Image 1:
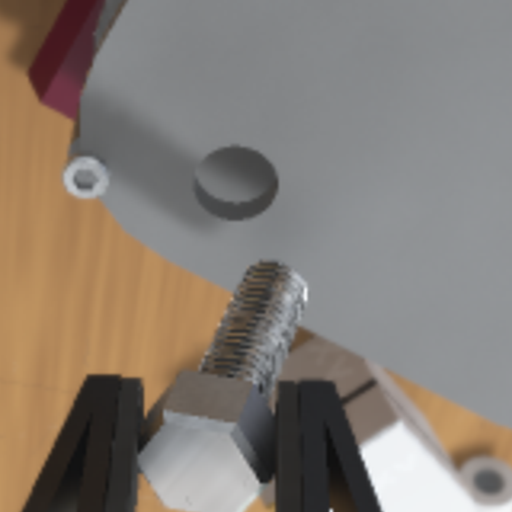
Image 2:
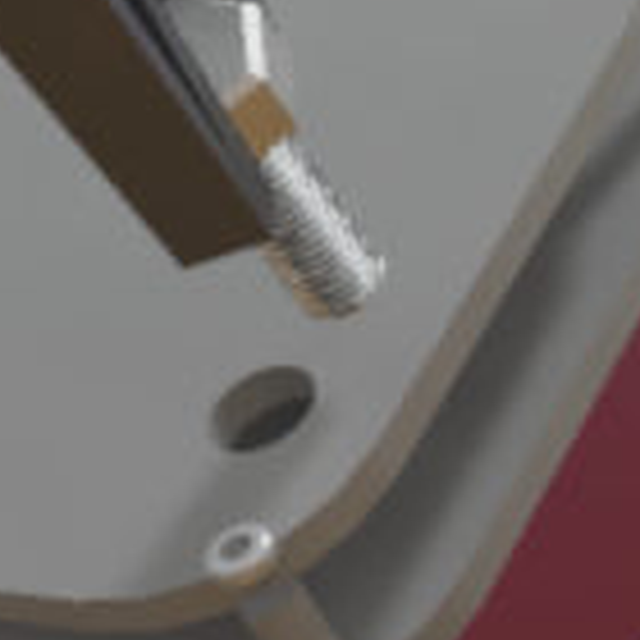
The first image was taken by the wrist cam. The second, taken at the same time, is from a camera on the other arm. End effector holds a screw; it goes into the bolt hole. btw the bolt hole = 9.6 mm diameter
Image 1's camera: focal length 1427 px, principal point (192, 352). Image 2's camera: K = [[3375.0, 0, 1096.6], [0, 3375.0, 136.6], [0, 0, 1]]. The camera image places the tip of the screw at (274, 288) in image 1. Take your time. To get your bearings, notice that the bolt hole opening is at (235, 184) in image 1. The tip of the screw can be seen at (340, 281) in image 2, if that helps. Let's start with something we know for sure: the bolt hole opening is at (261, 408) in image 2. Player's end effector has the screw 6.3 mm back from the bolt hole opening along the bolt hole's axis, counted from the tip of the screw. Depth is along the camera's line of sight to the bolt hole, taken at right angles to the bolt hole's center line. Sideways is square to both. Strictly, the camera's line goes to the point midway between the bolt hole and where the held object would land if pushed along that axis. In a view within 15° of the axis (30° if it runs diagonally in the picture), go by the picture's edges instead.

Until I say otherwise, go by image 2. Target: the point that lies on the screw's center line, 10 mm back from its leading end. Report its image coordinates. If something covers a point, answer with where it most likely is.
(292, 216)
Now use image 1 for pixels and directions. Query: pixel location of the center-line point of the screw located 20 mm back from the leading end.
(229, 396)
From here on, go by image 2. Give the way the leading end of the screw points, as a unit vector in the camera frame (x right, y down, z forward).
[0.20, 0.55, 0.81]
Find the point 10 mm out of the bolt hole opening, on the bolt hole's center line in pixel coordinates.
(208, 325)
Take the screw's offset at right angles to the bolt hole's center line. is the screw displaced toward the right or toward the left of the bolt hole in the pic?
toward the right
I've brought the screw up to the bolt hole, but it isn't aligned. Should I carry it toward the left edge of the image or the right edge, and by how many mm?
The left edge, 10.7 mm
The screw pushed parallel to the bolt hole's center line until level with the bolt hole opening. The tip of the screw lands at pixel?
(372, 333)
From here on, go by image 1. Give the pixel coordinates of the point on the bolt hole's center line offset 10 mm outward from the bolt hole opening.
(234, 230)
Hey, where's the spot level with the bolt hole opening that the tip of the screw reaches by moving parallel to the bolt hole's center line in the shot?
(274, 257)
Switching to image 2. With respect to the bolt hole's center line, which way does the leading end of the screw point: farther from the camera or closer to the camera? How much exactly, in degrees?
13 degrees farther
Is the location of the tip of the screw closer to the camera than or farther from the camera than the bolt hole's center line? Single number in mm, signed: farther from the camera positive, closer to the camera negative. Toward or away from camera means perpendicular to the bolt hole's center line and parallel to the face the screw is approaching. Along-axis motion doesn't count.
0.9
